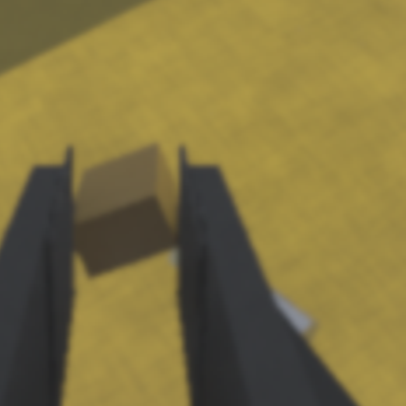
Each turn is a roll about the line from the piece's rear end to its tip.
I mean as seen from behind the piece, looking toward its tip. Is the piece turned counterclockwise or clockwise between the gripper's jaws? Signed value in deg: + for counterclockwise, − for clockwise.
23
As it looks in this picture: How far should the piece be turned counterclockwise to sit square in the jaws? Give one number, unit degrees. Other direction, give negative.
-23
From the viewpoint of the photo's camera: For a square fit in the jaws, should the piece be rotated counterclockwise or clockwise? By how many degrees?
clockwise, 23°
